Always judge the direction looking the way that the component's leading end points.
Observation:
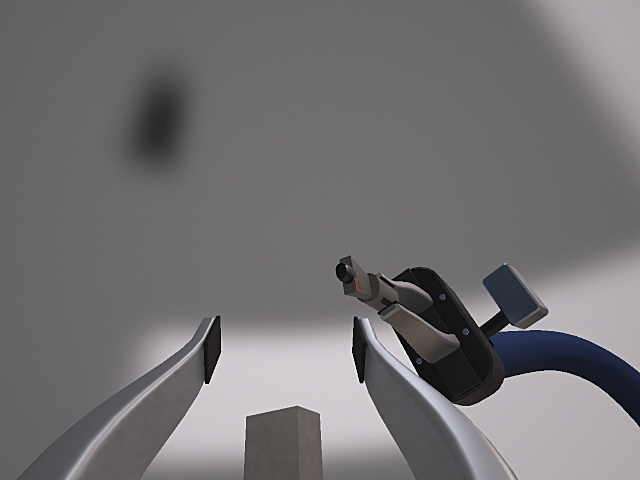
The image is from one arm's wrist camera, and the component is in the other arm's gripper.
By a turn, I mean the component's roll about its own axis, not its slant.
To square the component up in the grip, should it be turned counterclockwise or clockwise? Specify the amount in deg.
17 deg clockwise
